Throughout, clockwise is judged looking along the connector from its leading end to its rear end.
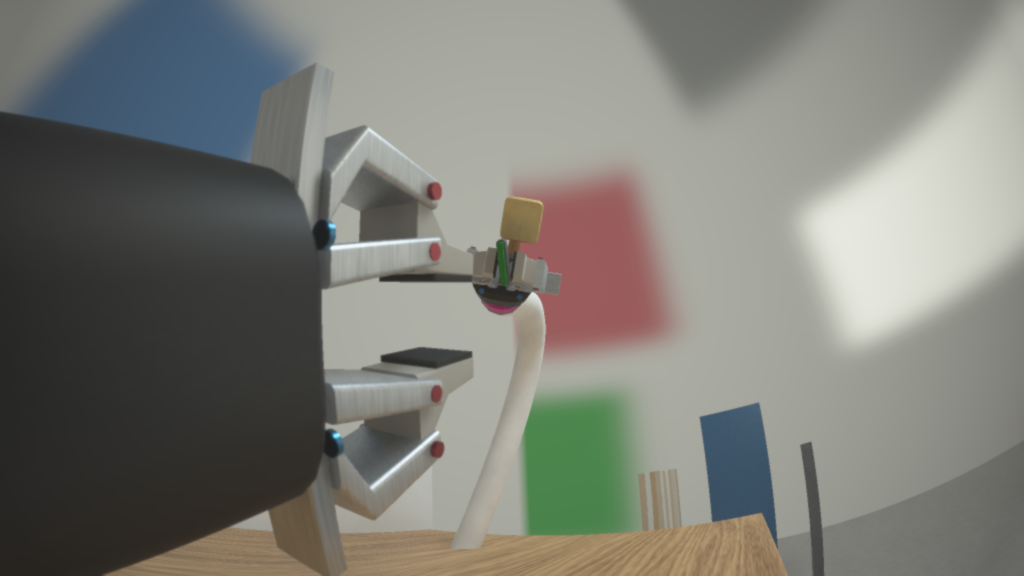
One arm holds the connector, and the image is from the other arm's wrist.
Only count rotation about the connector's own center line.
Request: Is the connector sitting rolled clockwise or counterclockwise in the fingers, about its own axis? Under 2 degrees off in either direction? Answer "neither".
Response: Counterclockwise
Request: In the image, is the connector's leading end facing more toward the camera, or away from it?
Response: Toward
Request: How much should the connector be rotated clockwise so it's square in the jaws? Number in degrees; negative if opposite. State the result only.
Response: 15
